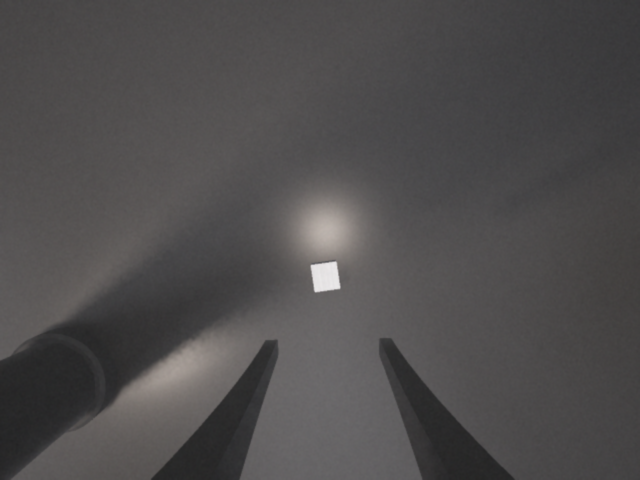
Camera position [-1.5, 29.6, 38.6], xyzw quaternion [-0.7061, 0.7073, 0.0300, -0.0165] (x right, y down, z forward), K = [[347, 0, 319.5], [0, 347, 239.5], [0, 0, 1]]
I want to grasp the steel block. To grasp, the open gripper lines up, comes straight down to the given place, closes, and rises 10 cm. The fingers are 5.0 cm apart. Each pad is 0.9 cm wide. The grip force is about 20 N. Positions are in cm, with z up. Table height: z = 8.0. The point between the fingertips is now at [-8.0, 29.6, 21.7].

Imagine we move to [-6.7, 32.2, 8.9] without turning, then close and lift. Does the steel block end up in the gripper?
No

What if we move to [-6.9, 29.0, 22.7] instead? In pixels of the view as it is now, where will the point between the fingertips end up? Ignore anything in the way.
[340, 331]

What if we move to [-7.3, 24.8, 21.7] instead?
[425, 333]

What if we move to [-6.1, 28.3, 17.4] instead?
[347, 290]

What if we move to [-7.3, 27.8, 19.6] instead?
[359, 320]

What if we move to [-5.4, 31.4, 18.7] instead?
[295, 283]

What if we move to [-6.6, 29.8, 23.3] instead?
[323, 329]

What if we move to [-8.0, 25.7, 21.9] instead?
[407, 348]
